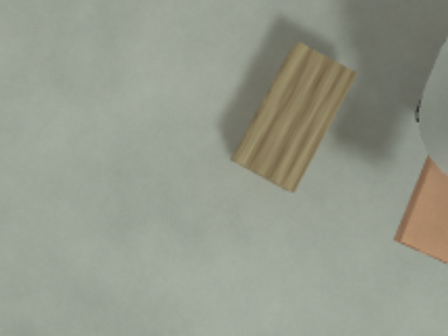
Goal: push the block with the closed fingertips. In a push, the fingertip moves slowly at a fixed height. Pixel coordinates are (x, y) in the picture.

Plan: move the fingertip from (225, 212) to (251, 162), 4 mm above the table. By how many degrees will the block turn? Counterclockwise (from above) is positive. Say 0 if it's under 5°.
0
